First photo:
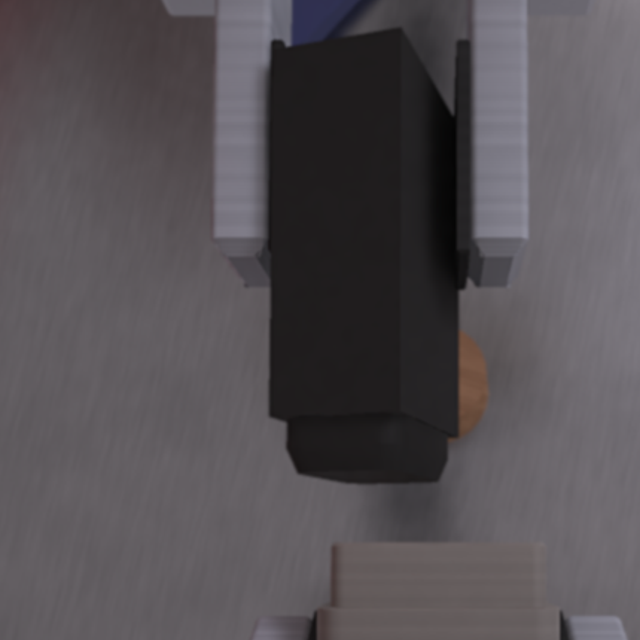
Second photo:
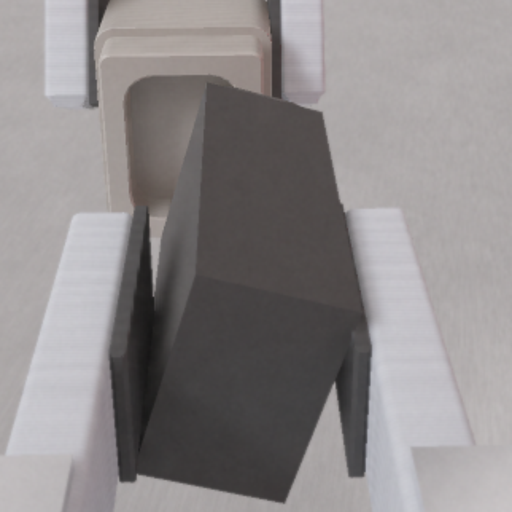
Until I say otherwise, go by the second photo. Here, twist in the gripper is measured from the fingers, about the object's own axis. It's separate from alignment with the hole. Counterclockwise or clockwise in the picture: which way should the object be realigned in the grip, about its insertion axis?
counterclockwise

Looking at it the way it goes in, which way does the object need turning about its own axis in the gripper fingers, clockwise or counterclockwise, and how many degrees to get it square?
17° counterclockwise

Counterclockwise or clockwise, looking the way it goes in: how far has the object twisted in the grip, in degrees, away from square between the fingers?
clockwise, 17 degrees

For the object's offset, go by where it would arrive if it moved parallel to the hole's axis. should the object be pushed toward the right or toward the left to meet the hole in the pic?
toward the left

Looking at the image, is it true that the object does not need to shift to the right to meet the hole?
Yes

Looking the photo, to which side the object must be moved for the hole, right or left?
Left

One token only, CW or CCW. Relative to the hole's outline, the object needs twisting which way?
CCW

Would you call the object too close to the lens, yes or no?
Yes

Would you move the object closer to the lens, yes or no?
No
